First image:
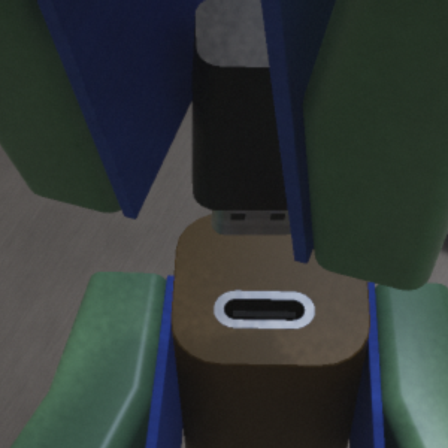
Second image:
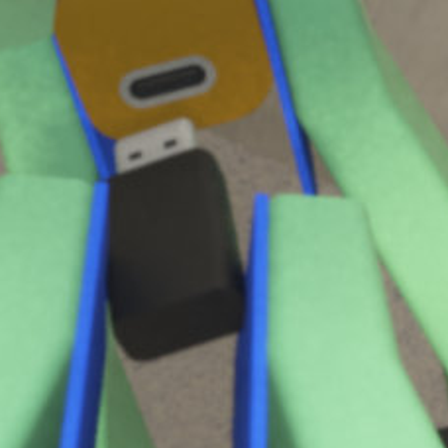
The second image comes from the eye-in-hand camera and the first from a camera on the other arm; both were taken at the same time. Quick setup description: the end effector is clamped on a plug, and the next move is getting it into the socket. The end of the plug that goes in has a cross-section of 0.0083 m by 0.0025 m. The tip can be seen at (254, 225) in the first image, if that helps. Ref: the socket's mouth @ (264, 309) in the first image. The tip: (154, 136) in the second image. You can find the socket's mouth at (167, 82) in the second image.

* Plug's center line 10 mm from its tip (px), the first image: (262, 161)
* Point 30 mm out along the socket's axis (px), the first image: (270, 89)
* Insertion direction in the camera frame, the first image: [-0.05, 0.53, 0.85]
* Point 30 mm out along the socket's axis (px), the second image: (172, 262)
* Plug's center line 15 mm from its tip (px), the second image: (169, 242)
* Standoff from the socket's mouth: 11.8 mm
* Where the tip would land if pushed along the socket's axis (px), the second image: (153, 73)
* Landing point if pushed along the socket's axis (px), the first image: (254, 298)
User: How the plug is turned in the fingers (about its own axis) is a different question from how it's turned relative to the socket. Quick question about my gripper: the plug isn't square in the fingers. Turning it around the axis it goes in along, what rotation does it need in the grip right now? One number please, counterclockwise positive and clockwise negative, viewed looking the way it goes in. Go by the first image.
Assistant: -23°
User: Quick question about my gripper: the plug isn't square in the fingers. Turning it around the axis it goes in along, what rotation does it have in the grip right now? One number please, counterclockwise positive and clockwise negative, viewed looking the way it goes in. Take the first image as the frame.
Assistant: 23°
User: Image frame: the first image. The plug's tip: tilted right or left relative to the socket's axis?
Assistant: Left
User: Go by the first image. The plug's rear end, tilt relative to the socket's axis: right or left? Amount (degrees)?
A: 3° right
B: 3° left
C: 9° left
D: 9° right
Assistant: A
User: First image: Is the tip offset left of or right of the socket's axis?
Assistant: Left
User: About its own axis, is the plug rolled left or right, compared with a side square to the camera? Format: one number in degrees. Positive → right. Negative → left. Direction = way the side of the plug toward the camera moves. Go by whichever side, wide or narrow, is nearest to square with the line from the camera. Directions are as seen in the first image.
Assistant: 8
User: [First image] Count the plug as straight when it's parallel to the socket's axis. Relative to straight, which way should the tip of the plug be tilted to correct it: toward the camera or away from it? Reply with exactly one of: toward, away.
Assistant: toward
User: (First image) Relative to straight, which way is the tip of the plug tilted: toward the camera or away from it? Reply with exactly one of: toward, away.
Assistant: away
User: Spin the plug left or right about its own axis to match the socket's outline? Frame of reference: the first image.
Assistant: Left
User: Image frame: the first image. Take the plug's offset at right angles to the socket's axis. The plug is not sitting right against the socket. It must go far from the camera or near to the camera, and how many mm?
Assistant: Near to the camera, by 1.5 mm.
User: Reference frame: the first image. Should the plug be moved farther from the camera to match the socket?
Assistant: No
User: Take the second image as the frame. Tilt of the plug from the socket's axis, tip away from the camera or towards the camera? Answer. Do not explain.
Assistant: Towards
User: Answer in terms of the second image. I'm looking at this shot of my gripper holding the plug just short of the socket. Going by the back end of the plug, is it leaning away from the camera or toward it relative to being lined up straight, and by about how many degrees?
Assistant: Away from the camera, 6°
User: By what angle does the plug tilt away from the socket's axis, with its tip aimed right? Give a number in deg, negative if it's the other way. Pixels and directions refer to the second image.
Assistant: -5
